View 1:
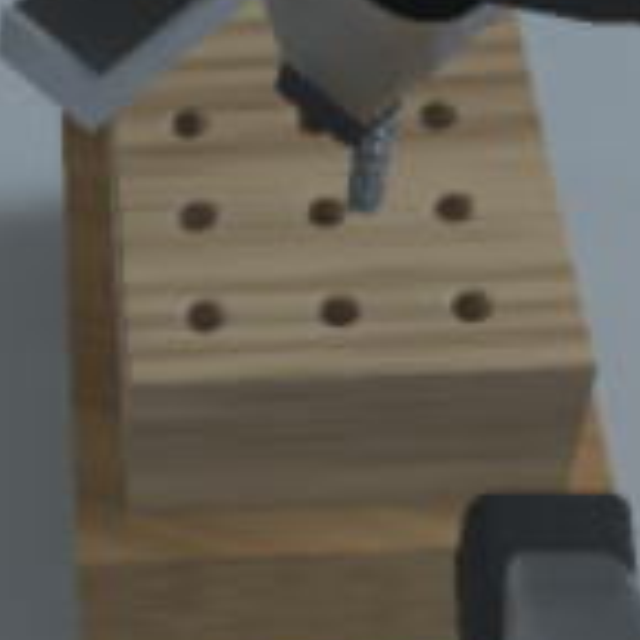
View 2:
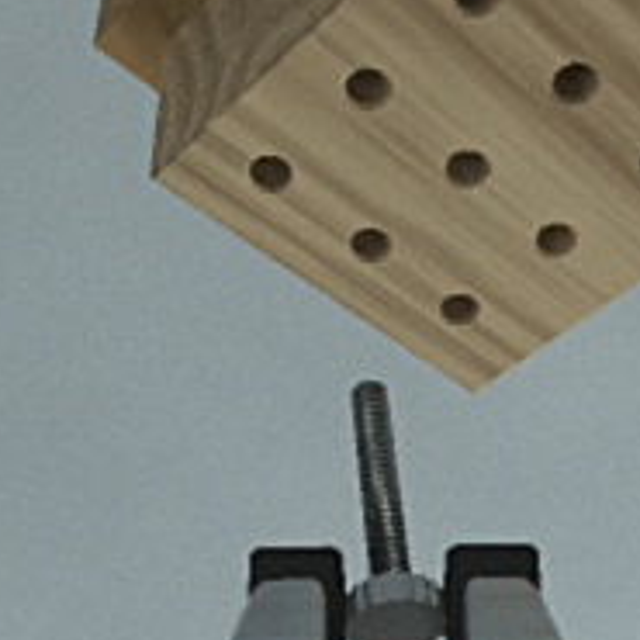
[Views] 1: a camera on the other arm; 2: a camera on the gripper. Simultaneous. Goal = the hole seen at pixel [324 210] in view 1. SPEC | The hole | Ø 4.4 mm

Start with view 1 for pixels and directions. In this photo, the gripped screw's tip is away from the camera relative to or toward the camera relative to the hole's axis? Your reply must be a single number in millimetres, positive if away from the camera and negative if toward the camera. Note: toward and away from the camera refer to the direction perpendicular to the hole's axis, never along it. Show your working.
View 1: tip at [364, 202], hole at [324, 210]
View 2: tip at [369, 391], hole at [466, 168]
Let g be the gap along the axis, d the offset away from view 1's camera, and s the offset to the right in view 1
s ≈ 4.2 mm
In view 1 it looks 1.1 mm out along the axis: 0.67 g + 0.74 d - 0.01 s = 1.1
In view 2 it looks 21.0 mm out along the axis: 0.63 g - 0.34 d + 0.7 s = 21.0
Solving: g = 19.8 mm, d = -16.4 mm
Answer: -16.4
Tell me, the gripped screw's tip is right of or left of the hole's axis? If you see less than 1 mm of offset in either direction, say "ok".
Right
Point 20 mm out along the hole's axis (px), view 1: [335, 85]
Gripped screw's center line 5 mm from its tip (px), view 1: [369, 168]
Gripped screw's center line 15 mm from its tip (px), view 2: [382, 507]
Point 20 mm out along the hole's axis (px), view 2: [483, 300]
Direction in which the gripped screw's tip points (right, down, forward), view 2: [-0.09, -0.74, 0.66]
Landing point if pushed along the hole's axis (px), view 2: [363, 261]
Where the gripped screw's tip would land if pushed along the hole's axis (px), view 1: [350, 324]
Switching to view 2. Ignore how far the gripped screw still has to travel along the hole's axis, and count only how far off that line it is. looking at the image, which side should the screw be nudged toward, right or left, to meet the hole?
right
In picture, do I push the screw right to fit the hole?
Yes
